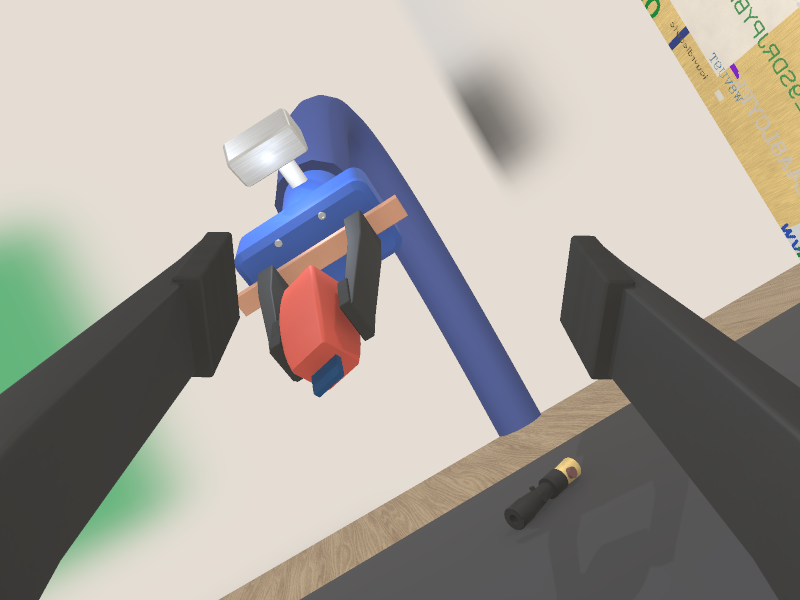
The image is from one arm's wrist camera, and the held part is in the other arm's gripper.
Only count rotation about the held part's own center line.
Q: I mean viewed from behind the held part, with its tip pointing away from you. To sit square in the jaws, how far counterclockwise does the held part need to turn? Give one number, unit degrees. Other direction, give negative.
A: 16.0
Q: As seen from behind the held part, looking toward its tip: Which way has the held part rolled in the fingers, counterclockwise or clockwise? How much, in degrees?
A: 16.0 deg clockwise
